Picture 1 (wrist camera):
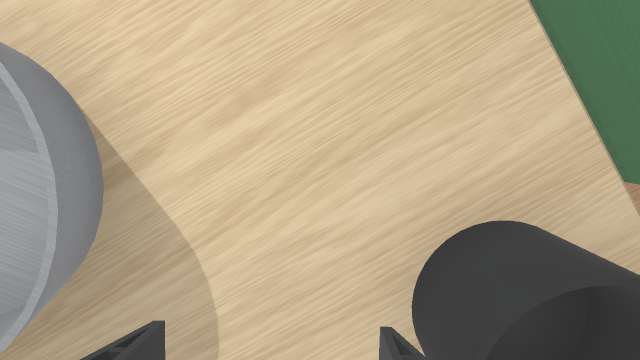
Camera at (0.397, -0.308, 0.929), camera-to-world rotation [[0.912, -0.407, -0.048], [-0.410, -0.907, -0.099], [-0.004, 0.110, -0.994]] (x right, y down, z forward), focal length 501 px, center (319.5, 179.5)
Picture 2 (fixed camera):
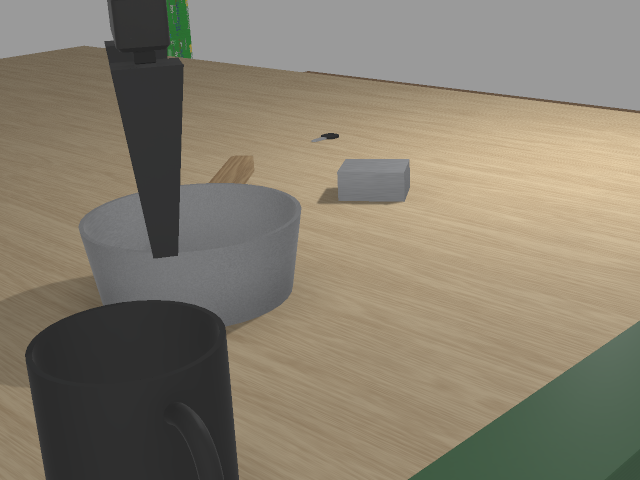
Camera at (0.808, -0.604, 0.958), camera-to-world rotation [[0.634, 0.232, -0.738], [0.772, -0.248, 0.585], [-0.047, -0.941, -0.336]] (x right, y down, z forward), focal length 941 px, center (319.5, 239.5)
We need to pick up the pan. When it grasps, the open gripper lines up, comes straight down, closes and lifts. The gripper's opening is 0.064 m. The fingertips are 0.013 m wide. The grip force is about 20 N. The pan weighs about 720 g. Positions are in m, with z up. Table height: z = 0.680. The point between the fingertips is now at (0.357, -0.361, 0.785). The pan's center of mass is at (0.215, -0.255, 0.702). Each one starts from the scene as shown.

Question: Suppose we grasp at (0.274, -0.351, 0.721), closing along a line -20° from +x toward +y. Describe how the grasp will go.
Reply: A finger hits the pan on the way in.

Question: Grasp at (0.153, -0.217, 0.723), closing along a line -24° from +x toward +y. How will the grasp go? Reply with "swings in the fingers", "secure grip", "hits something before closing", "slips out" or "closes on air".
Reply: swings in the fingers
